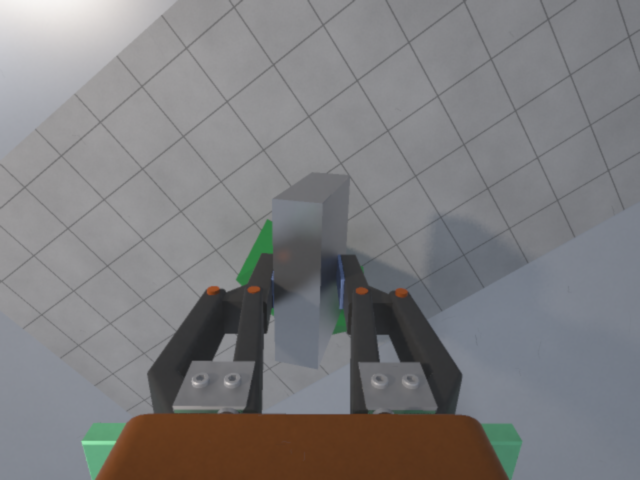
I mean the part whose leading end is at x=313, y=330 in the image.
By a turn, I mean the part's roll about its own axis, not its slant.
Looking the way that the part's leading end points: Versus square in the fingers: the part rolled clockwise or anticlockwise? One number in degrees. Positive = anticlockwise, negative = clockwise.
-16
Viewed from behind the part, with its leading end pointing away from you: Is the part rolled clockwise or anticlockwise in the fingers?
Clockwise
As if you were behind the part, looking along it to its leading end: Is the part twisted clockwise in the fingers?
Yes
